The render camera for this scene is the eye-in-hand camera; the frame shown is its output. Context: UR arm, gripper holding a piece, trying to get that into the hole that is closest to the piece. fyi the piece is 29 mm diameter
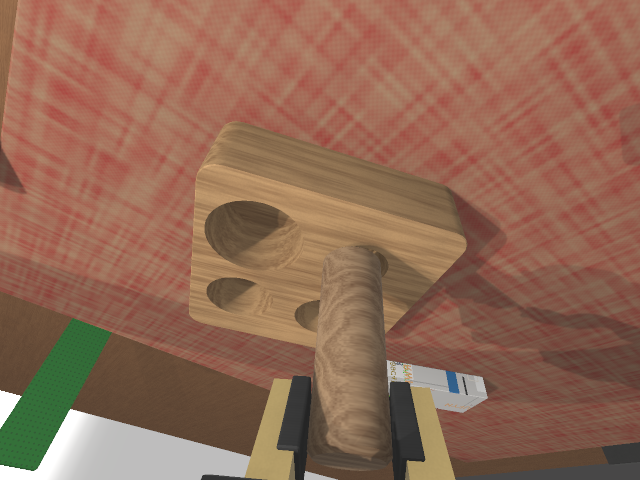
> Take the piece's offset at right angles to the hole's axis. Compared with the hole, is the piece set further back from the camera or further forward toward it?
Further forward
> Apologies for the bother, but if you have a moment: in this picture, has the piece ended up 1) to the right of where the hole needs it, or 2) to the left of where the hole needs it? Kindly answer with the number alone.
2
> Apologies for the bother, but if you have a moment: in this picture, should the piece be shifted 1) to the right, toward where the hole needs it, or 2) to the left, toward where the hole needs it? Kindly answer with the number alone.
1
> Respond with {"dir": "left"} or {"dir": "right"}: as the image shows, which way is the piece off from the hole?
{"dir": "left"}
